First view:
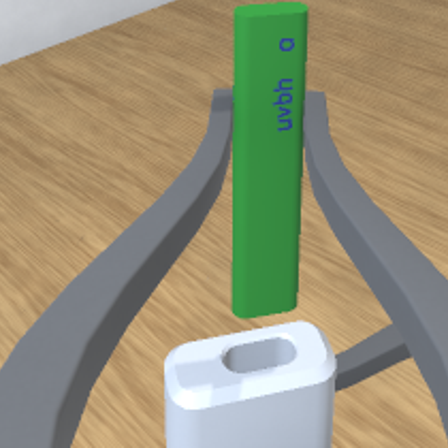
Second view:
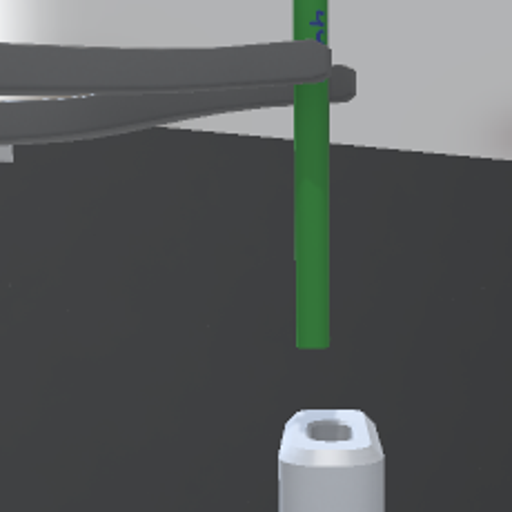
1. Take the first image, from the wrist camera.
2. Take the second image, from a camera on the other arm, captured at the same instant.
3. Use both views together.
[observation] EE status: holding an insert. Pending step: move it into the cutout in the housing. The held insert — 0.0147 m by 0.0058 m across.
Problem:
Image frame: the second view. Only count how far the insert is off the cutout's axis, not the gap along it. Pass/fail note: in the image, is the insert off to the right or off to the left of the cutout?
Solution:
Off to the left
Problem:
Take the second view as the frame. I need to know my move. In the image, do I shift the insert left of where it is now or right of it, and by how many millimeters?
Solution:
Right of it, 3 mm
